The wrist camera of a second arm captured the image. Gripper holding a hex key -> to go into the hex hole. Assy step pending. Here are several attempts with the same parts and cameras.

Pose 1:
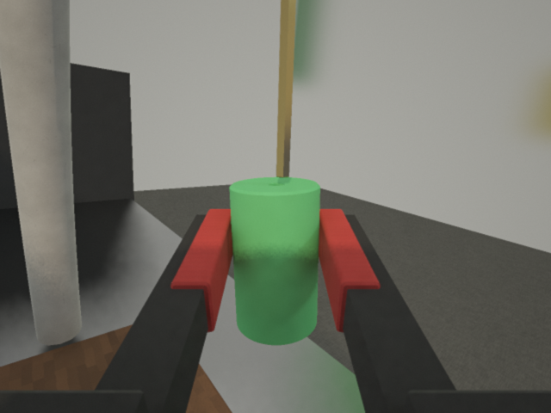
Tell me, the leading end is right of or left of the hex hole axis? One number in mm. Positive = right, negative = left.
1.8
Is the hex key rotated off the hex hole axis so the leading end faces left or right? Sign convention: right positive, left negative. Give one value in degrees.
-2.2
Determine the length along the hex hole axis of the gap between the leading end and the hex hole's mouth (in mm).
2.4 mm

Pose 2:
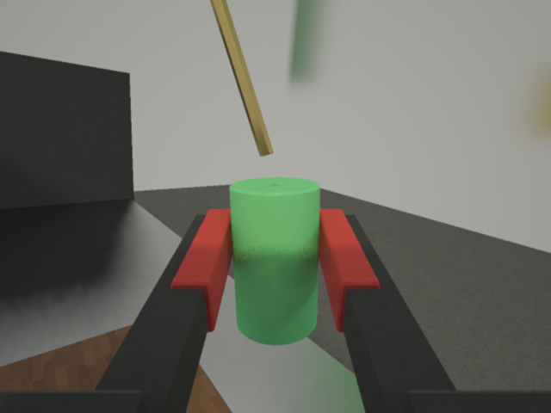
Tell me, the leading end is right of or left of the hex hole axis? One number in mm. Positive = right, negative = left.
-2.7
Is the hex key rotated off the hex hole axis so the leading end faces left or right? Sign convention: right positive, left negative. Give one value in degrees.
16.7
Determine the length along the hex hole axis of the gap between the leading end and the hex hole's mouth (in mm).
8.6 mm

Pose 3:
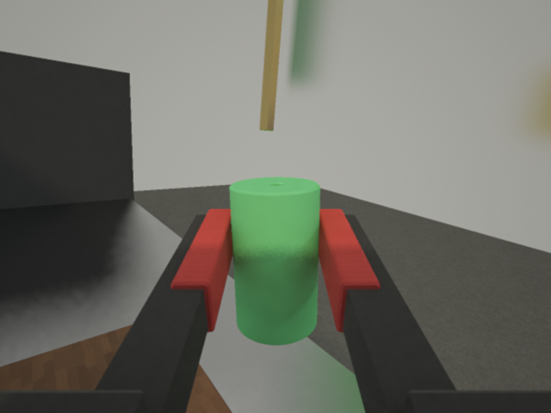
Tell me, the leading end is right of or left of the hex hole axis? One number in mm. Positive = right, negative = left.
-2.8
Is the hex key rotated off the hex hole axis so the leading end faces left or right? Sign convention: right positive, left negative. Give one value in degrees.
-5.5
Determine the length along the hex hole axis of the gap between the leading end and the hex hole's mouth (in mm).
15.9 mm

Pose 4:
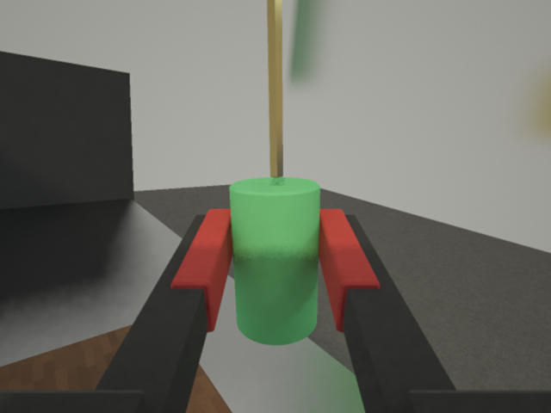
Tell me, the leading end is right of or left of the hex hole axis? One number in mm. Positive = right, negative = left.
0.0
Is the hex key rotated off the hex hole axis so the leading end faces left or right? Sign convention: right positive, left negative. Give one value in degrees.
0.0
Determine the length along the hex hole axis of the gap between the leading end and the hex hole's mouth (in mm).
2.3 mm
